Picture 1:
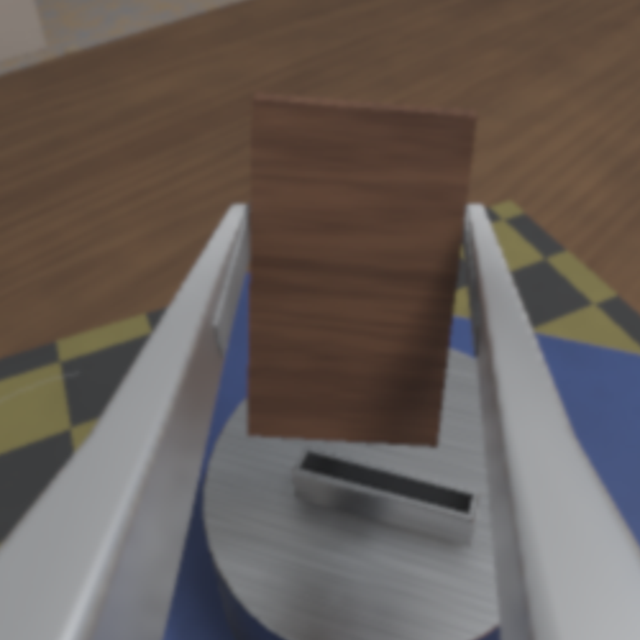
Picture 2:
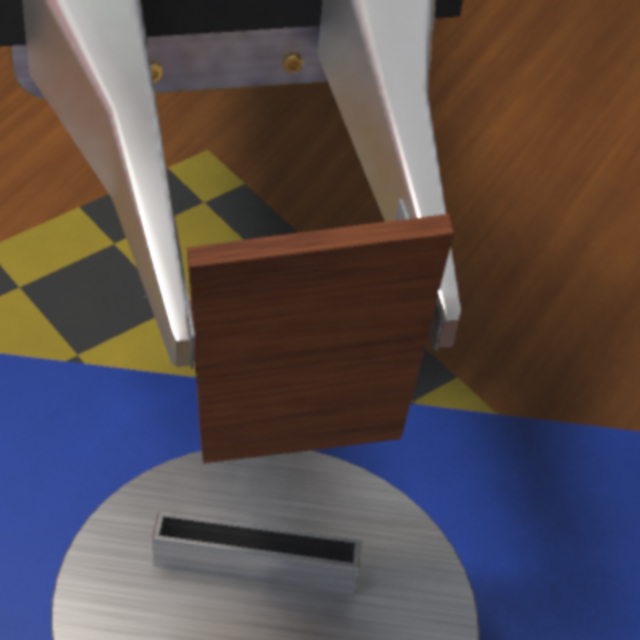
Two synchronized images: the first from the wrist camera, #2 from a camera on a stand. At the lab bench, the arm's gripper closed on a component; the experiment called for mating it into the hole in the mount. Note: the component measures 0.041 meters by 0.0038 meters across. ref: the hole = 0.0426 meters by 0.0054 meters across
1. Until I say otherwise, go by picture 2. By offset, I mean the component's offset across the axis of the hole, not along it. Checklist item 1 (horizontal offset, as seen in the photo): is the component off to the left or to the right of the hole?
Right

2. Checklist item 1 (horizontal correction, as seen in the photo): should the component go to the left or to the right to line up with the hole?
Left

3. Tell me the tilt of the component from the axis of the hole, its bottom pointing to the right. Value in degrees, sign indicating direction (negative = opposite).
1

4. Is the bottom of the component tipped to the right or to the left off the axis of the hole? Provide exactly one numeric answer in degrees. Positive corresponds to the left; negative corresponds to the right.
-1

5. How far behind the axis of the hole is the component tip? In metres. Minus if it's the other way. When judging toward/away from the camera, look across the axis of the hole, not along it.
0.0079

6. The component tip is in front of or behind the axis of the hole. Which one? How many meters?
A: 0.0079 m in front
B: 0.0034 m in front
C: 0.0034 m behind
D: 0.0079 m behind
D

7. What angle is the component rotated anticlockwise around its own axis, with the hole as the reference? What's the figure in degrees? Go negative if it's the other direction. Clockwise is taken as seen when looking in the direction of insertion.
16

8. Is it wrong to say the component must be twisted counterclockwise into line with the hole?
Yes

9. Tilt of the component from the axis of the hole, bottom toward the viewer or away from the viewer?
away

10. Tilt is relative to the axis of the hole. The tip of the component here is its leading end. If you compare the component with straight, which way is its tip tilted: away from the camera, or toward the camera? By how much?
Away from the camera, 14 degrees
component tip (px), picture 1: (343, 436)
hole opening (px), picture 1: (385, 481)
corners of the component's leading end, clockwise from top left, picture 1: (249, 425), (436, 436), (437, 448), (246, 436)
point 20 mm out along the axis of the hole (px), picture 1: (385, 427)
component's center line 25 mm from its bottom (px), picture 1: (350, 336)
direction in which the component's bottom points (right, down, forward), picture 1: [-0.08, 0.94, 0.32]
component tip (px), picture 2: (300, 443)
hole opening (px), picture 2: (256, 539)
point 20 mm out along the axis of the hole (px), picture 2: (260, 483)
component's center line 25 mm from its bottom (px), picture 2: (305, 387)
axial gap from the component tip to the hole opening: 0.0245 m
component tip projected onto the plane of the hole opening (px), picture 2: (292, 513)
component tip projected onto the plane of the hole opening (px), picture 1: (346, 504)

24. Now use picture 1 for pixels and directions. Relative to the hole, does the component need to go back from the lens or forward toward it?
Back from the lens, 5.4 mm.

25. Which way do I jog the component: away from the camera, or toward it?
away
